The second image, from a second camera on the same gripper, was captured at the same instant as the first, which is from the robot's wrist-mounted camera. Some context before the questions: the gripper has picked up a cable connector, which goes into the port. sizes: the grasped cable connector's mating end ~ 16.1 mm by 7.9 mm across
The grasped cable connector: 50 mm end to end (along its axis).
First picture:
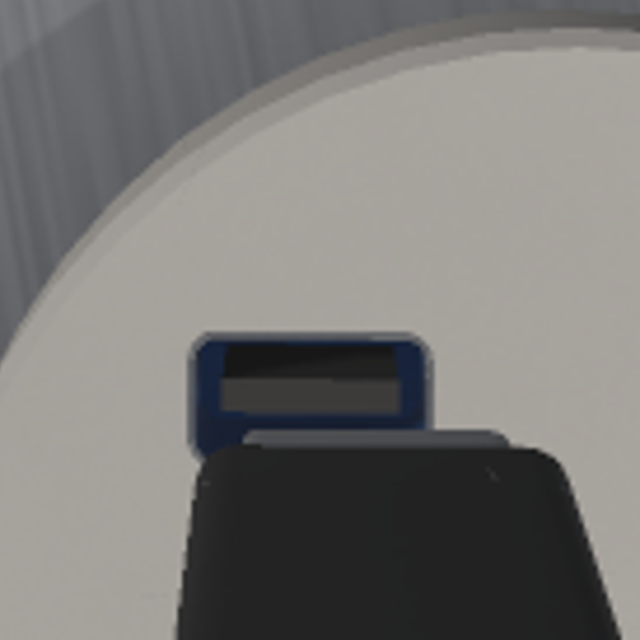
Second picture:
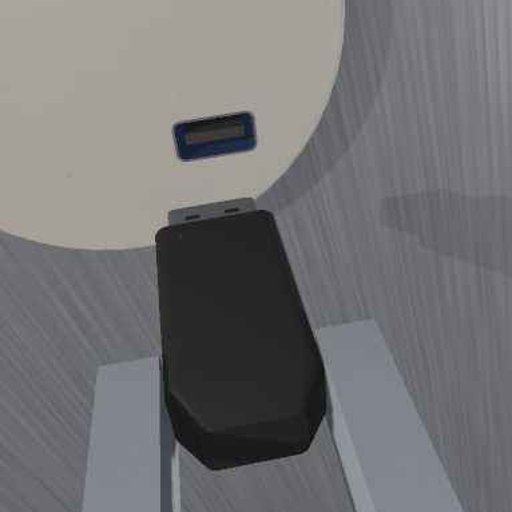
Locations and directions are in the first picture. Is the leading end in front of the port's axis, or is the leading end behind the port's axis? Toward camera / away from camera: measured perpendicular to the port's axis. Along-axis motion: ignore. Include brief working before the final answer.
The first picture: leading end at (376, 496), port at (310, 400)
The second picture: leading end at (213, 220), port at (215, 136)
Let g be the gap along the axis, d the offset away from the first picture's camera, and s the offset to the right in the first picture
s ≈ 4.0 mm
In the first picture it looks 5.2 mm out along the axis: 0.35 g + 0.94 d - 0.04 s = 5.2
In the second picture it looks 14.7 mm out along the axis: 0.45 g - 0.89 d - 0.03 s = 14.7
Solving: g = 25.5 mm, d = -3.8 mm
Final answer: In front
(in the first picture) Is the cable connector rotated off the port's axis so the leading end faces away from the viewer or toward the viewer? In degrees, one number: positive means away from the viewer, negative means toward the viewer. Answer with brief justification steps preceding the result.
If it were straight, the cable connector would be seen about 23° from end-on
It's seen about 23° from end-on
Its rear end leans 23 - 23 = 0°
Final answer: 0
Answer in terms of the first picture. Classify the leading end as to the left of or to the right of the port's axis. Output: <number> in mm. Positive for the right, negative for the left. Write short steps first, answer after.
Leading end at (376, 496), port at (310, 400)
Gap along the axis ≈ 25.4 mm
Pushed straight in, it lands at (362, 345)
Its miss has a component of 54.6 px to the right
Scale that way ≈ 13.74 px/mm
Offset = 54.6 / 13.74 = 4.0 mm
Final answer: 4.0
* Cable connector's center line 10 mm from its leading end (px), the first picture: (383, 576)
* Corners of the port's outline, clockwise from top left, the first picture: (195, 338), (426, 340), (426, 462), (194, 460)
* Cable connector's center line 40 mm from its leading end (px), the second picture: (244, 384)
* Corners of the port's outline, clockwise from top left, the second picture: (172, 124), (251, 111), (255, 148), (180, 160)
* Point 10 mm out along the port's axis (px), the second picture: (220, 159)
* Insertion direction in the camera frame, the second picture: [-0.16, -0.60, 0.78]
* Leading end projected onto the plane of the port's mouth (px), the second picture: (200, 155)
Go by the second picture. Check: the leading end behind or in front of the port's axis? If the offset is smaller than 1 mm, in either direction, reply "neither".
Behind
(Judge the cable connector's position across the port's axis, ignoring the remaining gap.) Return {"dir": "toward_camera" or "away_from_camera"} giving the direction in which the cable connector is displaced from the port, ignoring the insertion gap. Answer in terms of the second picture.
{"dir": "away_from_camera"}
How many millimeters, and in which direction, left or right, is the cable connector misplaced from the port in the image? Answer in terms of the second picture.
4.0 mm, left
